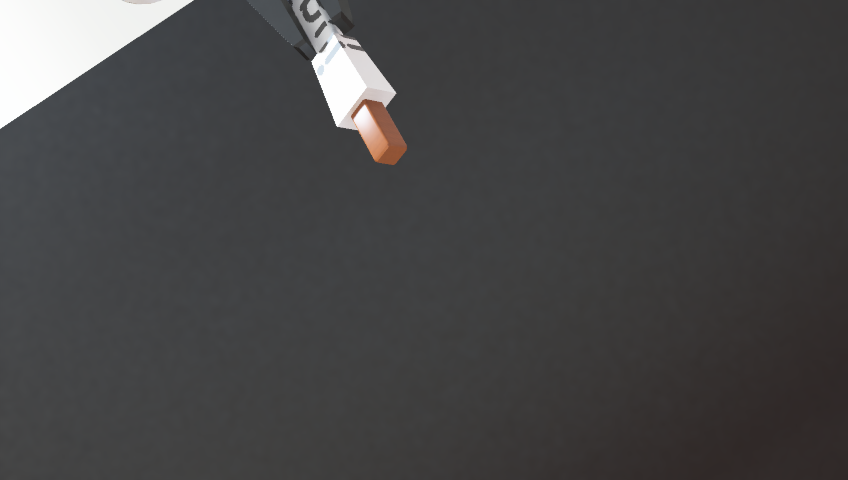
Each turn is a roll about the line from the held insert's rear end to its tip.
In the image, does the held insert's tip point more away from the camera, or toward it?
Toward

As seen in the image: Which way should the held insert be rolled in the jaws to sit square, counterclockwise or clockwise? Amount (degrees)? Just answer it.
Clockwise, 26.8 degrees

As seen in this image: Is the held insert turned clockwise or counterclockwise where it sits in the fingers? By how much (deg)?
Counterclockwise, 26.8 degrees

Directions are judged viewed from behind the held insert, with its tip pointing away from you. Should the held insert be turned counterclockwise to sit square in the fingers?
Yes

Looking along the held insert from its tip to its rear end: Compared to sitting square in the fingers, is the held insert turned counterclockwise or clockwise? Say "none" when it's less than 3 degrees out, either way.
Counterclockwise
